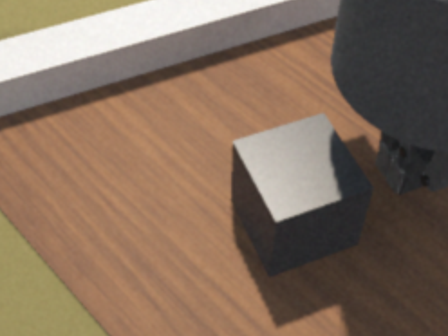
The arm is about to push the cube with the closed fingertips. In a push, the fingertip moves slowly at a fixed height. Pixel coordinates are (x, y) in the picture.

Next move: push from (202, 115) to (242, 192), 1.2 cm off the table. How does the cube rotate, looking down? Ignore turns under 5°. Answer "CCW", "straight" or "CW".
CCW
